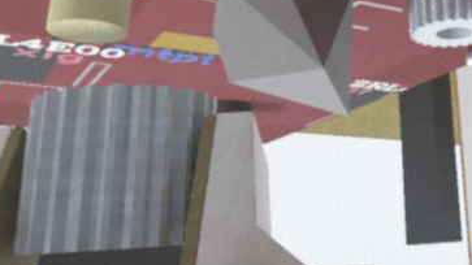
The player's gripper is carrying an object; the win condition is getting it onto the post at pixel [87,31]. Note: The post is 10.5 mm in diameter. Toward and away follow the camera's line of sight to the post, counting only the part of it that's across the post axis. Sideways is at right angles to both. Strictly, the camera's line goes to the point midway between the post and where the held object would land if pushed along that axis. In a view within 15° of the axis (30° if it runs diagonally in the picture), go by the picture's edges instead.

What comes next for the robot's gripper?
Swing the object's back end 2° left and 2° towards the camera, pivoting on its leading end. Shift the object 0.007 m left and 0.015 m towards the camera. Then guide it straight on.
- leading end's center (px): (128, 101)
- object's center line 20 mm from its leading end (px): (118, 236)
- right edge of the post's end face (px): (127, 34)
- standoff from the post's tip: 0.006 m
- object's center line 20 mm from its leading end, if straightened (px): (113, 236)
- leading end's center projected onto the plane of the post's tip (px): (132, 64)
